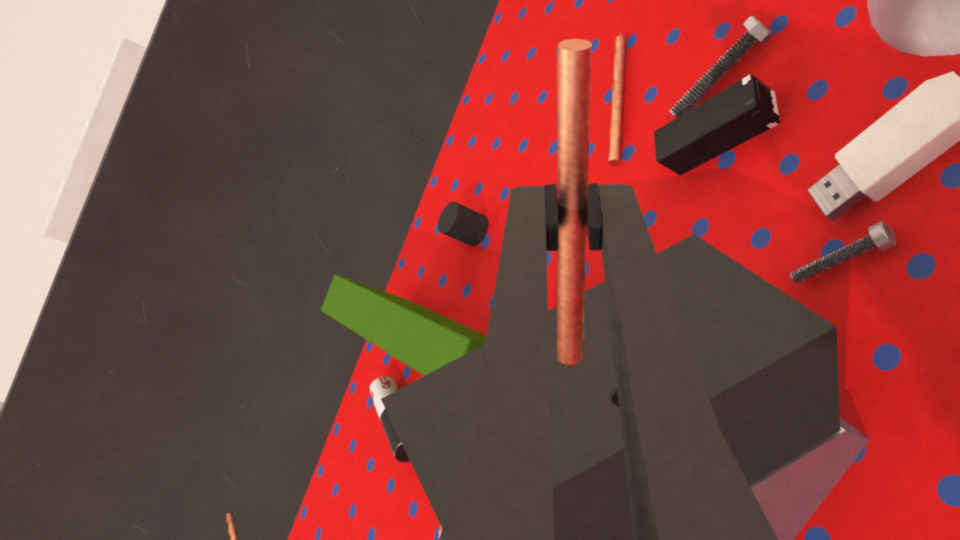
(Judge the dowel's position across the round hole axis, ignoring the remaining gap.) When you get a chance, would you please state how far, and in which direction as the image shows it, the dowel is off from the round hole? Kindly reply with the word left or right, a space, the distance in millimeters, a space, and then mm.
left 9.7 mm
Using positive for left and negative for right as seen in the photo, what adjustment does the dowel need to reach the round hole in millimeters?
-9.7 mm
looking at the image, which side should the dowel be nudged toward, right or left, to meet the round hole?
right
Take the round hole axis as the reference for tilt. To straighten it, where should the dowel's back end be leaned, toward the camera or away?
It should be leaned away from the camera.
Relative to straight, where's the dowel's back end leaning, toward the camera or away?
It's leaning toward the camera.
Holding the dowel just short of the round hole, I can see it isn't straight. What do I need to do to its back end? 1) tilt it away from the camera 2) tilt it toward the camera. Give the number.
1
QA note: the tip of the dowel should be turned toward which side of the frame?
Right
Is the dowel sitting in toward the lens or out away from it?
in
